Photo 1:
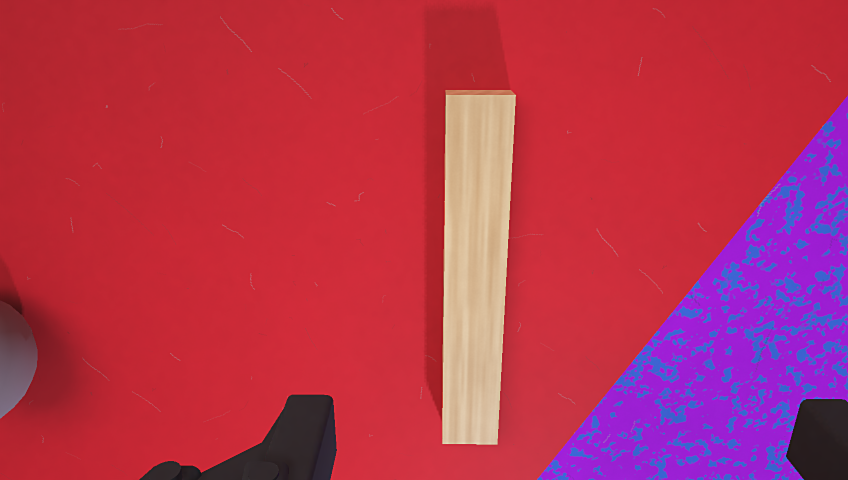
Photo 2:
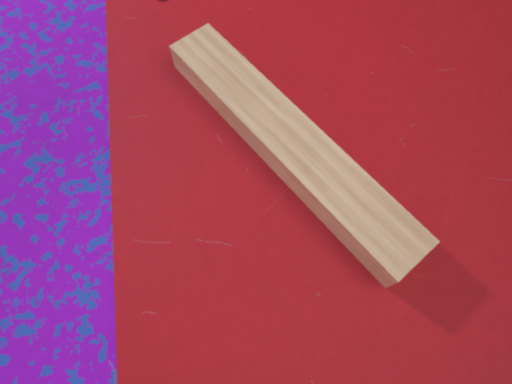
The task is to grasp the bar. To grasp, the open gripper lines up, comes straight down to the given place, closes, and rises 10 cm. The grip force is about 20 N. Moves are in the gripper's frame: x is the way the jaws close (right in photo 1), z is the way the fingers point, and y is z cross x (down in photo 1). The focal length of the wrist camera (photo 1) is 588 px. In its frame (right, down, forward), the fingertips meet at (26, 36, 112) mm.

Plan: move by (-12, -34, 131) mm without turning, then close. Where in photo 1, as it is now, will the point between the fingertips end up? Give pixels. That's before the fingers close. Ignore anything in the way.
(467, 126)

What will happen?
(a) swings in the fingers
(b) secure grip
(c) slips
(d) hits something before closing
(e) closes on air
b

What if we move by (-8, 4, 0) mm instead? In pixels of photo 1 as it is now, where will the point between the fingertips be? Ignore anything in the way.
(518, 442)

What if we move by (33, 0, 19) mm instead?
(695, 370)
